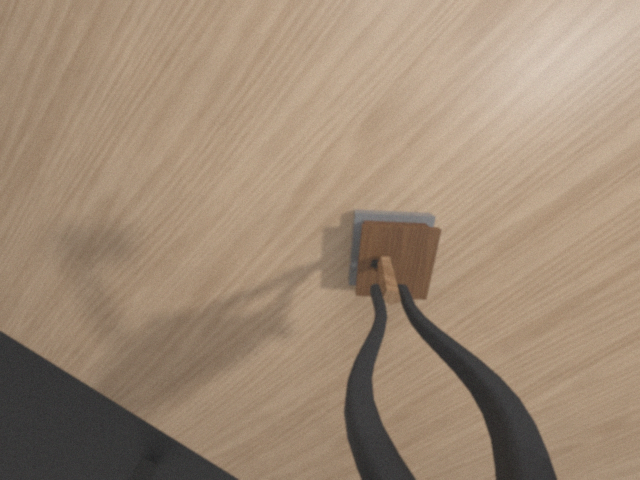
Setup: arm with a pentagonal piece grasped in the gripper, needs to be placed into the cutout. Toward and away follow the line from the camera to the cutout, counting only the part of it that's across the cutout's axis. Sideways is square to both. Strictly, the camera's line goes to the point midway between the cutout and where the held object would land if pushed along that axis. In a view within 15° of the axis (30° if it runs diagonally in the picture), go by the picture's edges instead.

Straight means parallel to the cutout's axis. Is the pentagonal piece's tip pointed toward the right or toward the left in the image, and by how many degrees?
Toward the right, 5.9°
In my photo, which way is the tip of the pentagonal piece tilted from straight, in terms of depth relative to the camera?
Away from the camera
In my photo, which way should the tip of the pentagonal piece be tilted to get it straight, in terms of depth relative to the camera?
Toward the camera
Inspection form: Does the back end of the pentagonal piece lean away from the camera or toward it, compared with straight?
The back end leans 3.0° toward the camera.
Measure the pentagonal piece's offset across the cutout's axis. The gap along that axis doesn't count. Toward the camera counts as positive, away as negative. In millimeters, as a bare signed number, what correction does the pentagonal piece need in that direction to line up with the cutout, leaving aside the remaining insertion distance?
-3.1
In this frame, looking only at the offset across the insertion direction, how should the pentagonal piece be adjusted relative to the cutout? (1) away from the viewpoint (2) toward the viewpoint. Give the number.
1
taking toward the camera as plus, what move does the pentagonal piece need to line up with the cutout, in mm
-3.1 mm
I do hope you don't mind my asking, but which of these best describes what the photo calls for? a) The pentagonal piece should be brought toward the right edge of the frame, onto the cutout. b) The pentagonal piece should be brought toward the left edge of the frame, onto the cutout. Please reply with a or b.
b
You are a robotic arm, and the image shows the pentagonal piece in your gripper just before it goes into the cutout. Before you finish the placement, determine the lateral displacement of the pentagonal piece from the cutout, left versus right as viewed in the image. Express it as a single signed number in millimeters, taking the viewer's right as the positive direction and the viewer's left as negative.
+6.7 mm
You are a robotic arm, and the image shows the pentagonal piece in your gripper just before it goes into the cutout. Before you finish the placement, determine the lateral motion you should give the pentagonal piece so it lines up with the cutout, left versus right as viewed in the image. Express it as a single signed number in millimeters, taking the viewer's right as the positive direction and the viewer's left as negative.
-6.7 mm
